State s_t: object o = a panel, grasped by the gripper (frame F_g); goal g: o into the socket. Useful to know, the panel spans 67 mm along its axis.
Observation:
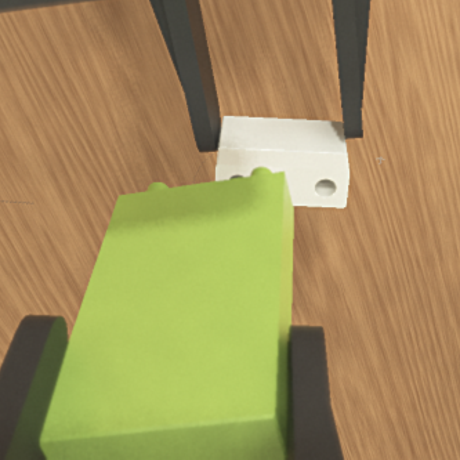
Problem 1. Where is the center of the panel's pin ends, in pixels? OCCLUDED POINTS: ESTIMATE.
[209, 181]
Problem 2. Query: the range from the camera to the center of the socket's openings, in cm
20.7 cm
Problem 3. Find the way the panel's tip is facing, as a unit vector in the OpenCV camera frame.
[0.04, -0.51, 0.86]
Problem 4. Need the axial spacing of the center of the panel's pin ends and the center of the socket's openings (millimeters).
30.3 mm
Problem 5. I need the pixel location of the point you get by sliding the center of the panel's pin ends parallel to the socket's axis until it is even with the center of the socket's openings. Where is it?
[219, 114]
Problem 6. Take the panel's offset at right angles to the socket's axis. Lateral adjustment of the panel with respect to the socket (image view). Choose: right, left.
Right
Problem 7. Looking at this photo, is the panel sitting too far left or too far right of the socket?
It's sitting too far left.
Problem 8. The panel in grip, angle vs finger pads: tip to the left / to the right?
right
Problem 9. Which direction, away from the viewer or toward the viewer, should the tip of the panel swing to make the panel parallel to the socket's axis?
away
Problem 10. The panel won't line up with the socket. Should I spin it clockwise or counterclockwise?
Spin it 14° clockwise.
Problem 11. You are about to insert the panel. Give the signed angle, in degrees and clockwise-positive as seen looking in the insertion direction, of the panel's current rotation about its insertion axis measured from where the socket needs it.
-14°
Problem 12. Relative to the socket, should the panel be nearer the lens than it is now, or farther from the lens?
Farther
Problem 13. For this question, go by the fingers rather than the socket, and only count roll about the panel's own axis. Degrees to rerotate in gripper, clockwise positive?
+14°
